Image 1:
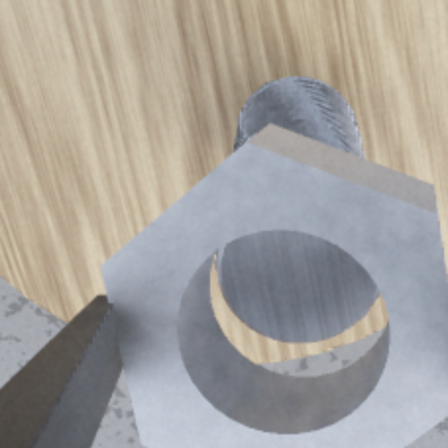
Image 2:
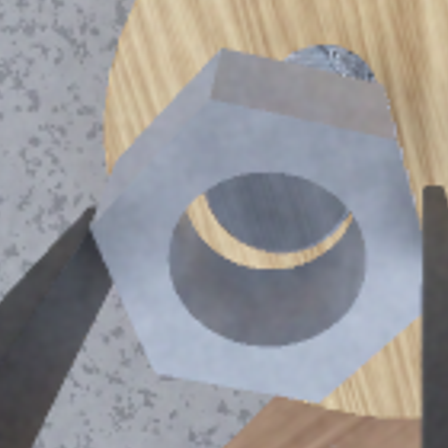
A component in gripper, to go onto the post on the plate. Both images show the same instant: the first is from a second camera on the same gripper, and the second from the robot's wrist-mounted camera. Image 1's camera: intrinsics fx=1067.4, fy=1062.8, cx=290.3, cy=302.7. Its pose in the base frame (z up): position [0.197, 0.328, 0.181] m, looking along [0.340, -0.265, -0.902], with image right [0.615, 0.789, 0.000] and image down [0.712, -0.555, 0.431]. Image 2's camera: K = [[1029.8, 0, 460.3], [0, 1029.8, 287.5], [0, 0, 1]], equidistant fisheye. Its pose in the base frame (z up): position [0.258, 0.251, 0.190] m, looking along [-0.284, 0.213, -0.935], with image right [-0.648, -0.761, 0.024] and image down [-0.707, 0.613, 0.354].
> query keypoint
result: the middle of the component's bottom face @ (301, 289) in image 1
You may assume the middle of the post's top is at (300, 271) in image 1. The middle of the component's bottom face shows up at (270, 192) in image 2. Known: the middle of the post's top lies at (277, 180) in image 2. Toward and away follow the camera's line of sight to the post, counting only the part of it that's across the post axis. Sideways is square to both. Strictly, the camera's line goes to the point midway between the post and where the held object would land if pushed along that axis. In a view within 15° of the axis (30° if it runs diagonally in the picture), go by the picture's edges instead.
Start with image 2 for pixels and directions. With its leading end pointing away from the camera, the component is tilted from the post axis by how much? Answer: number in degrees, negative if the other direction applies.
-5

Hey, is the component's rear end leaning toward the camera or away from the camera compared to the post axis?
Away
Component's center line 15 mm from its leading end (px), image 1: (287, 321)
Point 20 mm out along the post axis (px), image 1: (301, 338)
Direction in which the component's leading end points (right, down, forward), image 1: [0.11, -0.26, 0.96]
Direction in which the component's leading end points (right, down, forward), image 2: [-0.14, -0.50, 0.85]
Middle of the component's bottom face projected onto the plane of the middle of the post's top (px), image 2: (277, 181)
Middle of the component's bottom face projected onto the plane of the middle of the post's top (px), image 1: (300, 270)
